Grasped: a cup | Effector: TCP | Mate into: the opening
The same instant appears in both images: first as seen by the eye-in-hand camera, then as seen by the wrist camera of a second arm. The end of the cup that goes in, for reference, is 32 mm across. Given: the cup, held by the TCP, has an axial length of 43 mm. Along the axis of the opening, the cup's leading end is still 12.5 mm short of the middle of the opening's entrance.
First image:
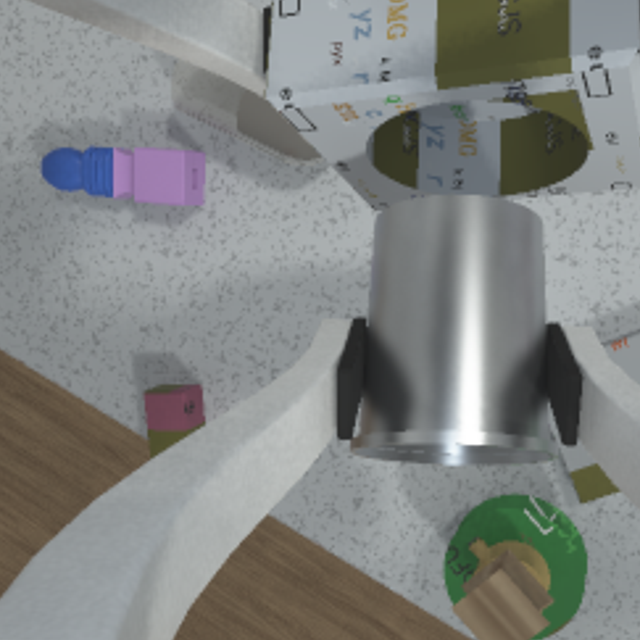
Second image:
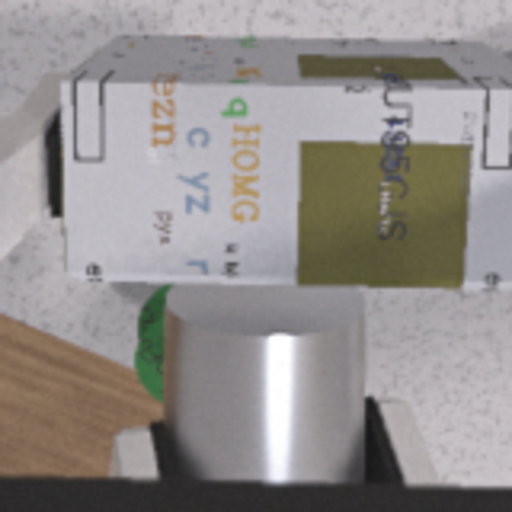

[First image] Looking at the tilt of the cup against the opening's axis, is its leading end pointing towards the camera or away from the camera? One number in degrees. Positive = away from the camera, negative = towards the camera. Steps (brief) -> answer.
If it were straight, the cup would be seen about 70° from end-on
It's seen about 70° from end-on
Its back end leans 70 - 70 = 0°
=> 0

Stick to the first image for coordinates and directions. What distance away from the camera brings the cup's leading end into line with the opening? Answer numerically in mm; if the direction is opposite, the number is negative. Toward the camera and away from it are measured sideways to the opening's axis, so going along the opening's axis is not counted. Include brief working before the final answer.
The first image: leading end at [458, 226], opening at [476, 154]
The second image: leading end at [265, 298], opening at [294, 230]
Let g be the gap along the axis, d the offset away from the first image's camera, and s the offset to the right in the first image
s ≈ -3.1 mm
In the first image it looks 13.4 mm out along the axis: 0.91 g + 0.42 d = 13.4
In the second image it looks 10.9 mm out along the axis: 0.96 g - 0.28 d - 0.08 s = 10.9
Solving: g = 12.5 mm, d = 4.8 mm
=> -4.8
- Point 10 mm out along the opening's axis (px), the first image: [475, 205]
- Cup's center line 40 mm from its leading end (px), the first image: [453, 436]
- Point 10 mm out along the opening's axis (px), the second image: [293, 292]
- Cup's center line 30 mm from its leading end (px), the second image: [262, 470]
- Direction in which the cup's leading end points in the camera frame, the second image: [0.02, -0.98, -0.20]
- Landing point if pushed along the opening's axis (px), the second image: [267, 222]
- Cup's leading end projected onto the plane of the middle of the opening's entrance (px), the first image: [460, 165]
